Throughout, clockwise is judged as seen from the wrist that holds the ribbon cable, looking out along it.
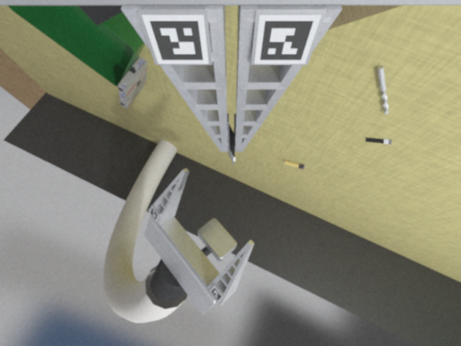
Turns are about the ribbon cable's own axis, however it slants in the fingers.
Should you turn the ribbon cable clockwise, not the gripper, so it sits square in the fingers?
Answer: yes

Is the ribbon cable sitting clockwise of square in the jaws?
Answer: no
